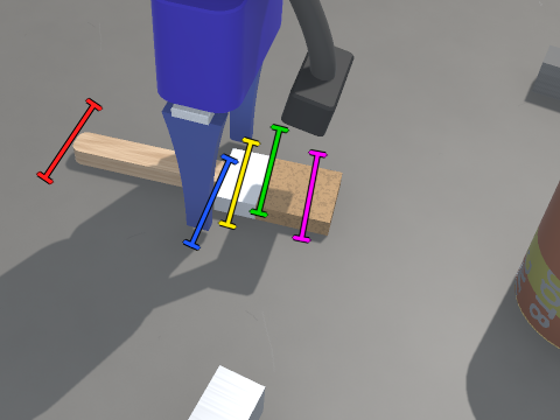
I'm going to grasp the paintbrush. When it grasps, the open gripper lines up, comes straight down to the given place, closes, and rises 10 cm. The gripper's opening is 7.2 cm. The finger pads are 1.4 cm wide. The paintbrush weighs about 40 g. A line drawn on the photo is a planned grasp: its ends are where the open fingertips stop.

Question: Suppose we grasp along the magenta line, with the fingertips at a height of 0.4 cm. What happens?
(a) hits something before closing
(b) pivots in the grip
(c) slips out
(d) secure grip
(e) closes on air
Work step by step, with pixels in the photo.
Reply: Open fingertips: (301, 238) and (317, 153)
Way in: clear.
The fingers overlap it by 0.8 cm from their tips.
Width at the pads: 4.2 cm
Once gripped, the pads press on it head-on.
Weight: about 40 g
Center of mass: (224, 178), 5.4 cm horizontally from the middle of where it's gripped
The pads can hold that.
Answer: d
